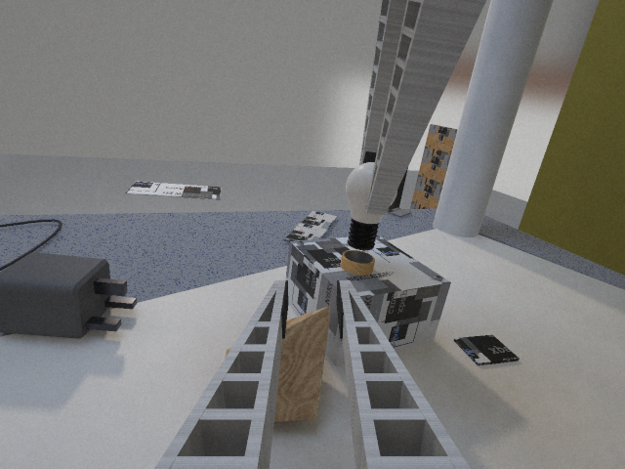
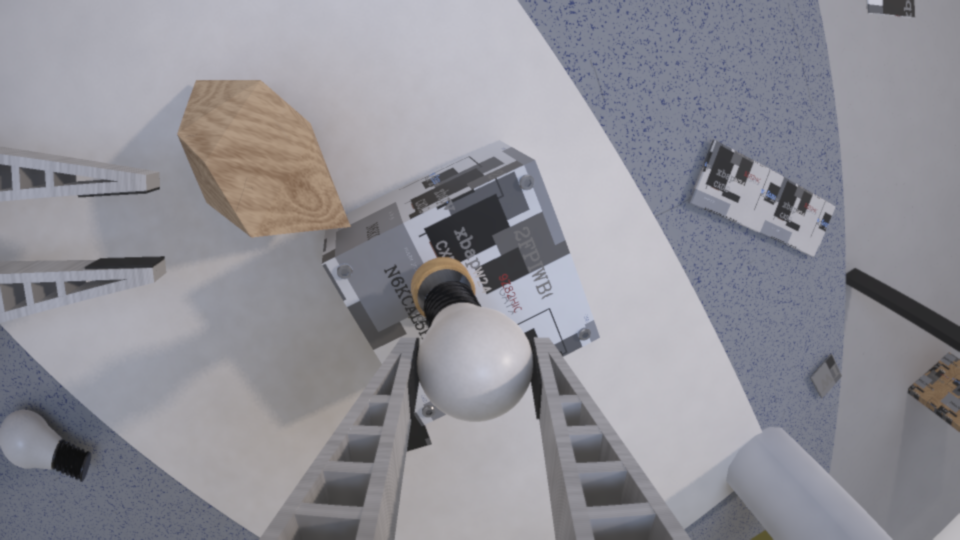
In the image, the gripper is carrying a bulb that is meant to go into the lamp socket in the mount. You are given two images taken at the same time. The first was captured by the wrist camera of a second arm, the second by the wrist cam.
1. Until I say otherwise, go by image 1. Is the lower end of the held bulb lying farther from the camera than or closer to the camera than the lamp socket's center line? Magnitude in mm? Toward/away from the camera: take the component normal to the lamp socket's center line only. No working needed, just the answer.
0 mm
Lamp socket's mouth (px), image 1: (358, 256)
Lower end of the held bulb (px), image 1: (360, 245)
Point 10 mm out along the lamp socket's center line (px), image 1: (361, 241)
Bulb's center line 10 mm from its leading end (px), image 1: (363, 229)
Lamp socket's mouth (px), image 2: (445, 294)
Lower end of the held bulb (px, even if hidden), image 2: (449, 304)
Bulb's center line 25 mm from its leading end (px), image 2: (466, 344)
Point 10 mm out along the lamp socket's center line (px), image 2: (450, 308)
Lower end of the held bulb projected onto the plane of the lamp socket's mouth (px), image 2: (445, 294)
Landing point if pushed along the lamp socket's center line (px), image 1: (358, 256)
